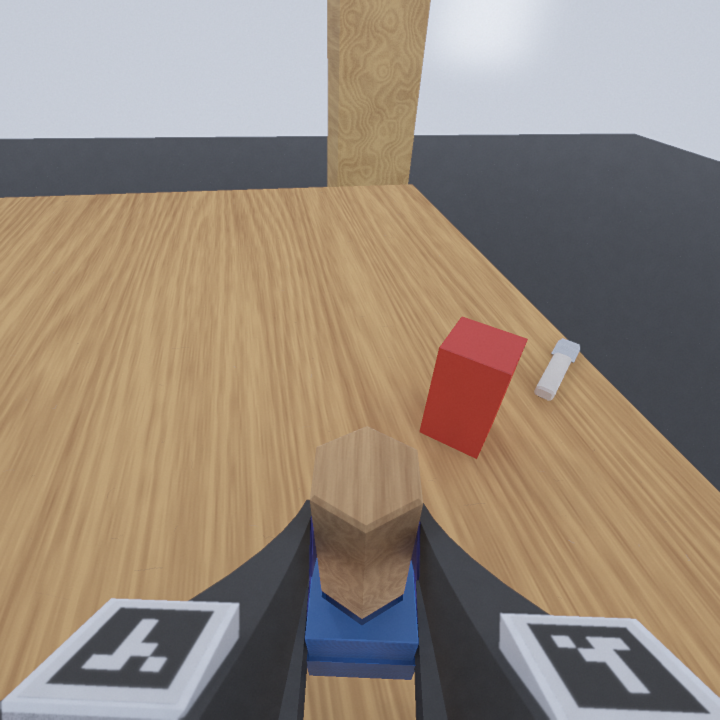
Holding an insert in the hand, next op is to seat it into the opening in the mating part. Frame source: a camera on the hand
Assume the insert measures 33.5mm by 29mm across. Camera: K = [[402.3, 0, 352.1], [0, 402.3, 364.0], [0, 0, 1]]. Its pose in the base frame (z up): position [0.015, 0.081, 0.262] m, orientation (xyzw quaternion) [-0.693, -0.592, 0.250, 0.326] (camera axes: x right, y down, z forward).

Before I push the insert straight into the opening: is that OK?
Yes. It's lined up and straight, so slide it straight in.
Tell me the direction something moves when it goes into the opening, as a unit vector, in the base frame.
[0.01, 0.04, -1.00]
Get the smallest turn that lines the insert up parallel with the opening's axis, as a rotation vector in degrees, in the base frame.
[0, 0, 0]
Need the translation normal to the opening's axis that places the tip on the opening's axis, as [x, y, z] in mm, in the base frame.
[0.1, 0.0, 0.0]
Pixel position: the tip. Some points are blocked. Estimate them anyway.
(362, 568)
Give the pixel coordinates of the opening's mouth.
(362, 573)
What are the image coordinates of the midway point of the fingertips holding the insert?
(364, 524)
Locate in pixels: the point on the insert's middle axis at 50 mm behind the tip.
(365, 495)
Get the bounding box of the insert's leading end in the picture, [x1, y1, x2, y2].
[325, 531, 399, 612]
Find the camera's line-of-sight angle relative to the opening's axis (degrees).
21°
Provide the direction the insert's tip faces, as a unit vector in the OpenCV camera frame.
[0.00, 0.76, 0.65]
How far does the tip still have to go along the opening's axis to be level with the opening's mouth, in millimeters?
4.2 mm
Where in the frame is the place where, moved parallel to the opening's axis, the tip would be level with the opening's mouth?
(362, 573)
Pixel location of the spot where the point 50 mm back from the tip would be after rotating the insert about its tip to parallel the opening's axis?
(365, 496)
